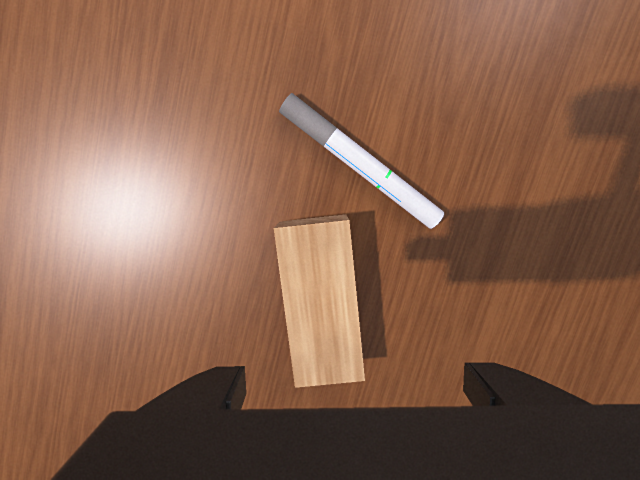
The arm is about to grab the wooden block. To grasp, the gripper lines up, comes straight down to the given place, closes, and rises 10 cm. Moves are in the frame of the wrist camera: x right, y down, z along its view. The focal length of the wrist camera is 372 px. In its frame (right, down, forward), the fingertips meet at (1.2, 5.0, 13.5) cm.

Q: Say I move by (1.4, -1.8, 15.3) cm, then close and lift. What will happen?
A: A finger hits the wooden block on the way in.

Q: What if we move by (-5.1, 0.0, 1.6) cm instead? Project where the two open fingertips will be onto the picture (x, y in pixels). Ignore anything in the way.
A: (127, 365) and (322, 362)
